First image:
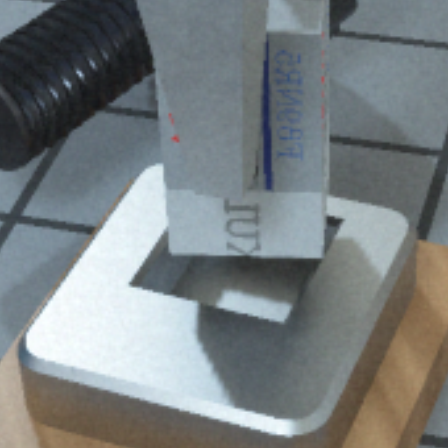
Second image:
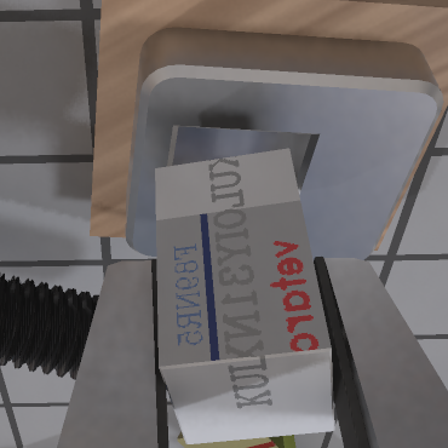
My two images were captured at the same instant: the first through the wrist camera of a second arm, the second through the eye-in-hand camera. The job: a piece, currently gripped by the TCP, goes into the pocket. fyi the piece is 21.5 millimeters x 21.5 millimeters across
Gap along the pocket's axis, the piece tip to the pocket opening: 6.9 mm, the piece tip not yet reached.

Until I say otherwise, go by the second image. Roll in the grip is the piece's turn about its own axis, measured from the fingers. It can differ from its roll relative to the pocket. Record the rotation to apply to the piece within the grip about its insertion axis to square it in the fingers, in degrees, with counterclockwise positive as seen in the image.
-11°
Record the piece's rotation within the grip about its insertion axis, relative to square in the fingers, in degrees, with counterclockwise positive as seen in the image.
+11°
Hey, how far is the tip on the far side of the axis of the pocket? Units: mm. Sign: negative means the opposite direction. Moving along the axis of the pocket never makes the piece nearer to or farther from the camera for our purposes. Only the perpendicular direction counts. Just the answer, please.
-2.2
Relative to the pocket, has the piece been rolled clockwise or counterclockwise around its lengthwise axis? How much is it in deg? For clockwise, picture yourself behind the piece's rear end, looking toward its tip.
Counterclockwise, 17°
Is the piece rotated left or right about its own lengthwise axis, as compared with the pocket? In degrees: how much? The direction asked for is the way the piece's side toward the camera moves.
Left, 17°
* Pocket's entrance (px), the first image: (238, 251)
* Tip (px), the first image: (252, 210)
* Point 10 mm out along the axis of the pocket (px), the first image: (235, 198)
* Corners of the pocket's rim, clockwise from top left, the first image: (197, 191), (335, 221), (283, 317), (136, 282)
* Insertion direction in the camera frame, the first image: [0.05, 0.78, 0.62]
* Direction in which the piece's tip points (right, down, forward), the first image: [0.04, 0.79, 0.62]
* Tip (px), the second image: (229, 203)
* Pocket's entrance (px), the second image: (234, 182)
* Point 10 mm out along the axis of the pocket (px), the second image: (239, 224)
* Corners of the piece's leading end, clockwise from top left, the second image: (155, 167), (289, 146), (296, 235), (177, 251)
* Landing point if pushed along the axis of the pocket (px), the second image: (225, 175)
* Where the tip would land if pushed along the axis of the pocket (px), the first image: (253, 246)
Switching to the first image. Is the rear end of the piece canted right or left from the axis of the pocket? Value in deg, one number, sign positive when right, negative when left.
0
